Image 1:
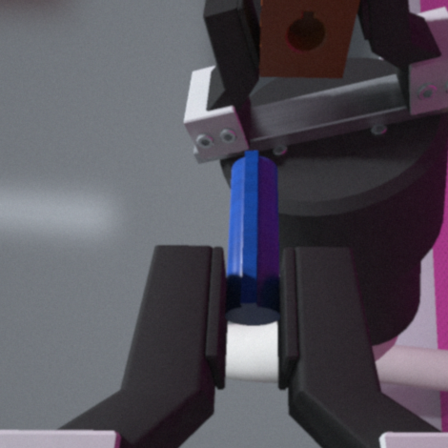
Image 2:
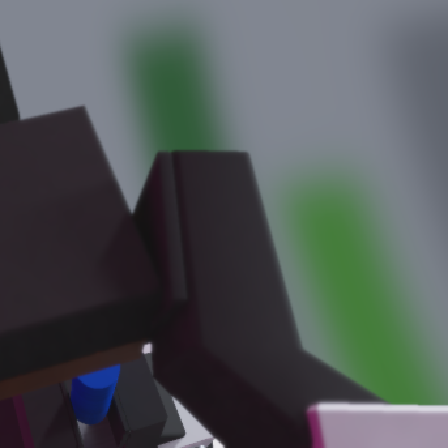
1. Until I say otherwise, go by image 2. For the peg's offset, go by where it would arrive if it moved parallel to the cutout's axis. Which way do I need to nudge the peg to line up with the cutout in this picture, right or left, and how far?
Left, 13 mm

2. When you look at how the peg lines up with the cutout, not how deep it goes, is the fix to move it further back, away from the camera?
No

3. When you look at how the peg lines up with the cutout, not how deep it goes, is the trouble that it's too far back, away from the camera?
Yes

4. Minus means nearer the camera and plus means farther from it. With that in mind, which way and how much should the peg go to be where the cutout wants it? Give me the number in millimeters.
-4 mm
